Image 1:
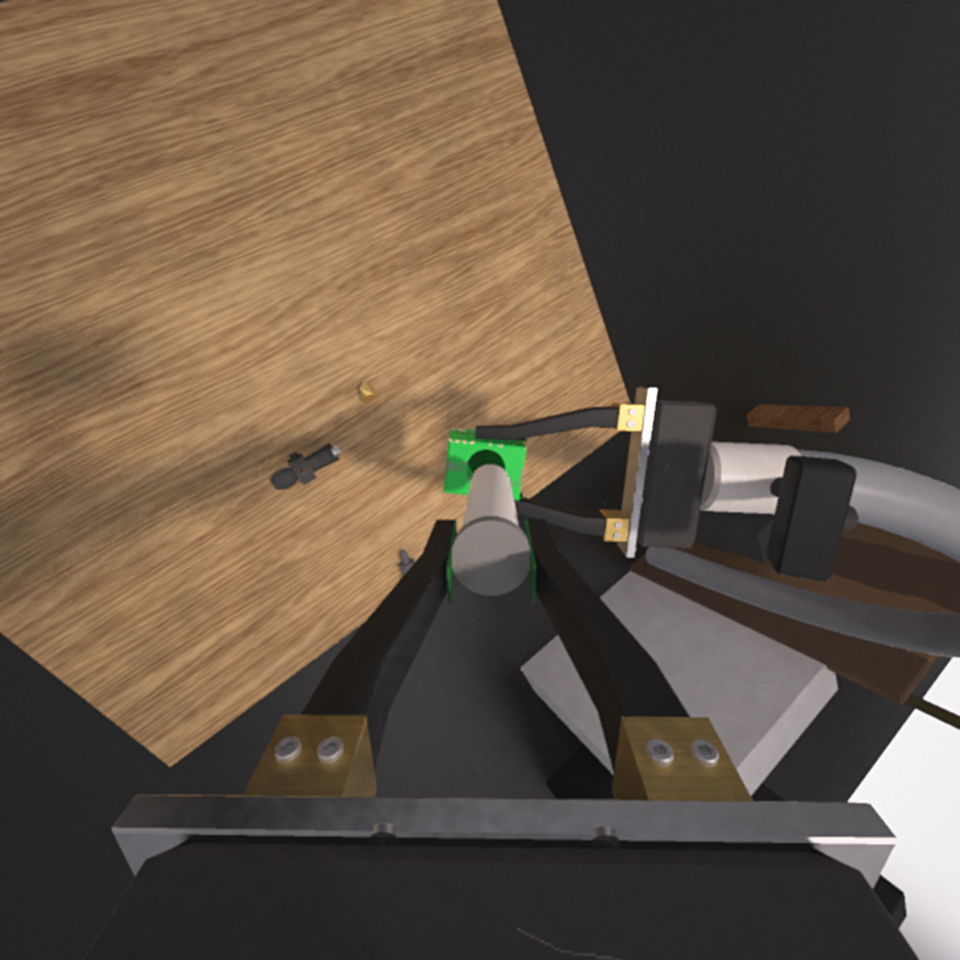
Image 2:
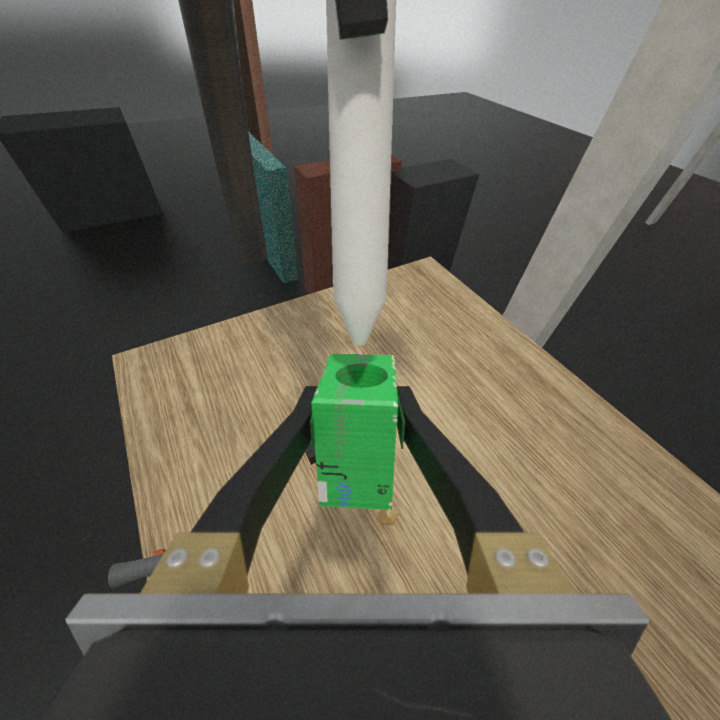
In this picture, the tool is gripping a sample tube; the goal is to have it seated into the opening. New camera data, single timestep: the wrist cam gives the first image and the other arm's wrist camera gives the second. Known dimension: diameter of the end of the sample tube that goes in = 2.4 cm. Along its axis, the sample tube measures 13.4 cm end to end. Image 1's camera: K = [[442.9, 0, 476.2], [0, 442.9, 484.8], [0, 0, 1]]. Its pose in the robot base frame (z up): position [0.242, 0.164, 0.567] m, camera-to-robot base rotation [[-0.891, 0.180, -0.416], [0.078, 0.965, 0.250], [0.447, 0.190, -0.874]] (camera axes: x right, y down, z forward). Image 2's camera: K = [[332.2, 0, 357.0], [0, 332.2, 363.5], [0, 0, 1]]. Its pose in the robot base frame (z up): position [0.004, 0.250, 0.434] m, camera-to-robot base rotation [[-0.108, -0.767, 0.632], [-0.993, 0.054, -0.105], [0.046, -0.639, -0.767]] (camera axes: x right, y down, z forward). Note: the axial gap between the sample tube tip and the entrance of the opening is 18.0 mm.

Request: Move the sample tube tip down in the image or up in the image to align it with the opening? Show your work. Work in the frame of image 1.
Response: Tip at (490, 476), opening at (485, 468)
Gap along the axis ≈ 18.0 mm
Pushed straight in, it lands at (488, 470)
Its miss has a component of 1.4 px down in the image
Scale that way ≈ 1.42 px/mm
Offset = 1.4 / 1.42 = 1.0 mm
Answer: Up

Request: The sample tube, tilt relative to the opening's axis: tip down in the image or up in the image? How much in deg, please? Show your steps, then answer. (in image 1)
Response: Tip at (490, 476)
50 mm back along its center line: (490, 496)
If it were straight, that would be at (495, 497)
The difference has a component of 0.6 px up in the image
At about 1.78 px/mm, that's 0.6 / 1.78 = 0.3 mm
Its back end leans asin(0.3 / 50) = 0° that way
Answer: 0°

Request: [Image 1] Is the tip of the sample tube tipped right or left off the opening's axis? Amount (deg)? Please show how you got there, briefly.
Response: Tip at (490, 476)
50 mm back along its center line: (490, 496)
If it were straight, that would be at (495, 497)
The difference has a component of 4.9 px left
At about 1.85 px/mm, that's 4.9 / 1.85 = 2.6 mm
Its back end leans asin(2.6 / 50) = 3° that way, so its tip points right
Answer: Right, 3°
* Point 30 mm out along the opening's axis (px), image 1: (488, 478)
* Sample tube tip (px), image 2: (359, 343)
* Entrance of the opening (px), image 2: (361, 374)
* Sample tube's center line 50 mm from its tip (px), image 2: (360, 231)
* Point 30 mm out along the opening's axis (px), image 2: (361, 318)
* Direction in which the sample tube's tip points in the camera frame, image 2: [0.00, 0.93, 0.38]
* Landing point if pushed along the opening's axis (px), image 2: (359, 376)
